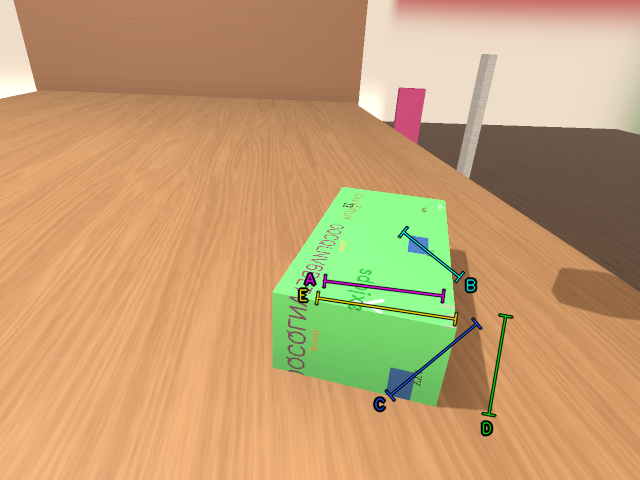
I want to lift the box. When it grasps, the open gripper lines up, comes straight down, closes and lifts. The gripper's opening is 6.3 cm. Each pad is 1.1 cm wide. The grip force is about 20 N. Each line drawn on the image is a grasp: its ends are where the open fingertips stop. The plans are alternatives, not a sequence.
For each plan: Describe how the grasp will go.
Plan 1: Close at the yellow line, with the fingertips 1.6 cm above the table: A finger hits the box on the way in.
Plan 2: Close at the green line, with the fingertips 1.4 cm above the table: The fingers miss it, and close on air.
